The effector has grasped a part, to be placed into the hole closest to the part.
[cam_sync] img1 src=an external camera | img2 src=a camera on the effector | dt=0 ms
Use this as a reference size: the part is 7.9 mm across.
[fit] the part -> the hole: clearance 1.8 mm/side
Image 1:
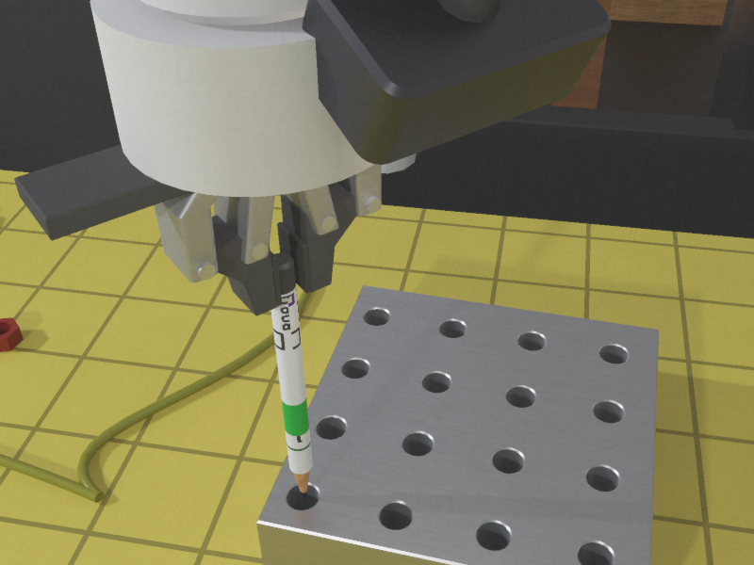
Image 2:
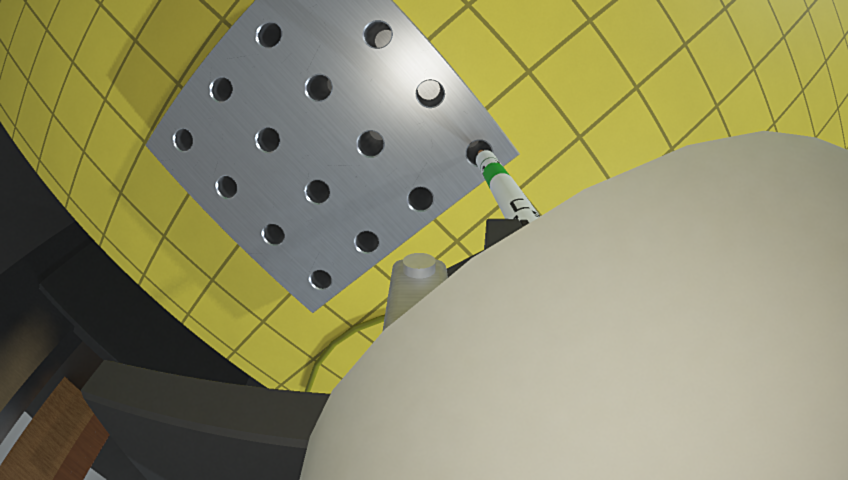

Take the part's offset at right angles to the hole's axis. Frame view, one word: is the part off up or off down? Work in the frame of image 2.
up

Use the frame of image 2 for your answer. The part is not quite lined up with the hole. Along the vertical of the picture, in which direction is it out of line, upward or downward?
Upward

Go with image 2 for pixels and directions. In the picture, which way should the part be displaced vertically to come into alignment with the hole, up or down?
Down
